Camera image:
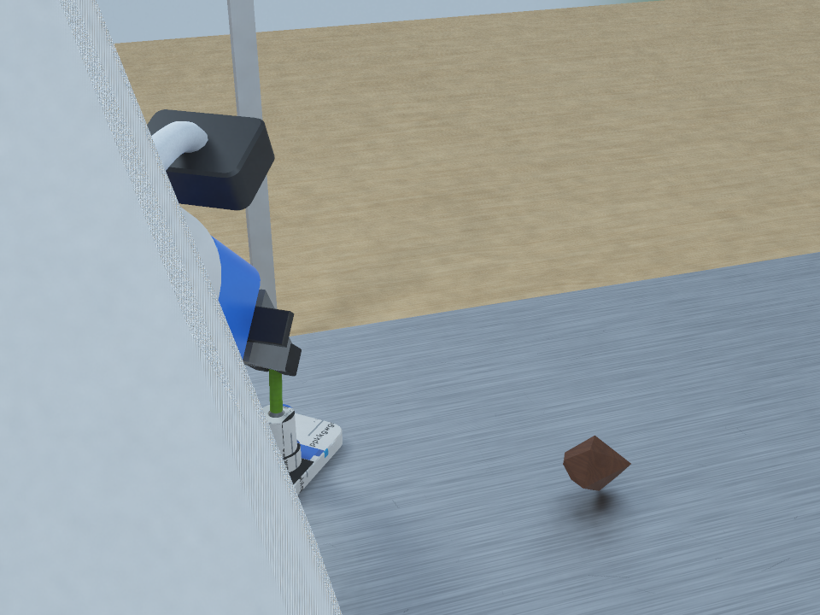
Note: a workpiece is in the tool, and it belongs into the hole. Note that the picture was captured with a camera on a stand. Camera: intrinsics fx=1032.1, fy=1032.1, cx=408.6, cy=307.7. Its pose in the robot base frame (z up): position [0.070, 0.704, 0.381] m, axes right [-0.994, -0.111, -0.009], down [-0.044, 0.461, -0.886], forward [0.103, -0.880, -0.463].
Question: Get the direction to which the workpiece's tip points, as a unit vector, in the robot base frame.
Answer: [0.05, -0.01, -1.00]

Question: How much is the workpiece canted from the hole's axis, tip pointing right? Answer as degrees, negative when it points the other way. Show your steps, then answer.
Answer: Tip at (276, 409)
20 mm back along its center line: (275, 381)
If it were straight, that would be at (273, 380)
The difference has a component of 1.6 px right
At about 1.74 px/mm, that's 1.6 / 1.74 = 0.9 mm
Its top leans asin(0.9 / 20) = 3° that way, so its tip points left
So: -3

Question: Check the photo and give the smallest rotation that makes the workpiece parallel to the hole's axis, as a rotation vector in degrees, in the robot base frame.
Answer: [1, 3, 0]

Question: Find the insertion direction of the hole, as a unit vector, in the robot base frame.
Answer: [0.00, 0.00, -1.00]

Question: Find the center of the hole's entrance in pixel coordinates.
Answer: (276, 413)

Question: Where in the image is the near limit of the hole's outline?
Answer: (276, 417)

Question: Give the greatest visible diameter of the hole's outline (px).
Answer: 14 px

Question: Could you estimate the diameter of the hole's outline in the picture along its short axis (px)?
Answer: 8 px

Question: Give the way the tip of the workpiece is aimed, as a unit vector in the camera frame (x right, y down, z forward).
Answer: [-0.04, 0.88, 0.48]

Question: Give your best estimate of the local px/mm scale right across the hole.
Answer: 1.7

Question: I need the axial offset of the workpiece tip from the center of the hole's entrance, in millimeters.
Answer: 1.7 mm

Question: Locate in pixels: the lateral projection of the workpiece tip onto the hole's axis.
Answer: (276, 410)

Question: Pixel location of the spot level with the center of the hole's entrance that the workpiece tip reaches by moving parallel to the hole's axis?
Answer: (276, 412)

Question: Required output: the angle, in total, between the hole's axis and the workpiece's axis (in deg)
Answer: 3°
